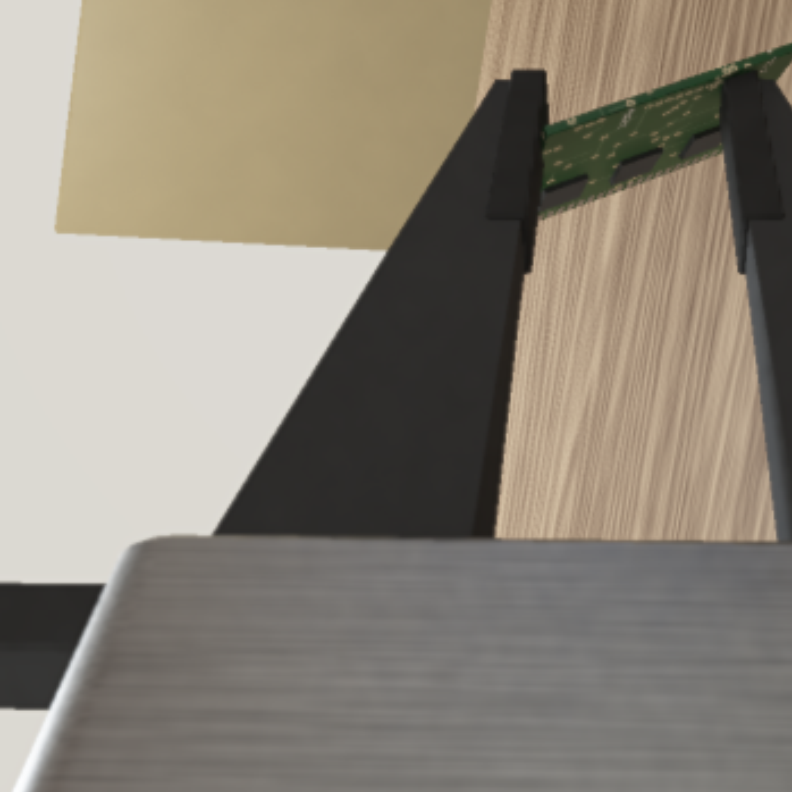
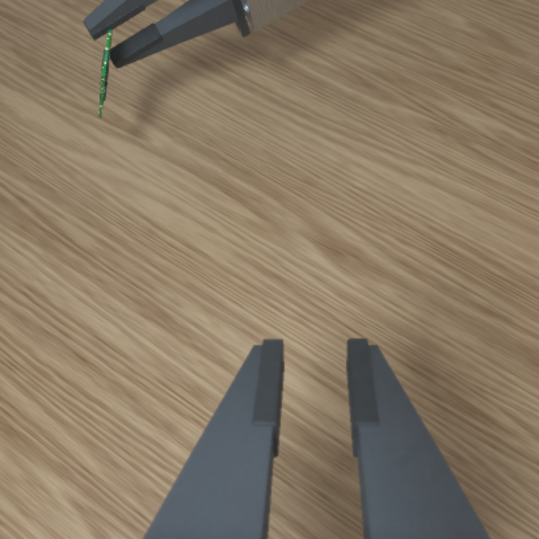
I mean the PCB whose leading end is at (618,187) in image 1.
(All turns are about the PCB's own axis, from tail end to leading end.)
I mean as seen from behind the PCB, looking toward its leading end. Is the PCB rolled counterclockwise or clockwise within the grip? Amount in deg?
counterclockwise, 25°
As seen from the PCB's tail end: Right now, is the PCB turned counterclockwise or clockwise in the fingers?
counterclockwise
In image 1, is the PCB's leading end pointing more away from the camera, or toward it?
away
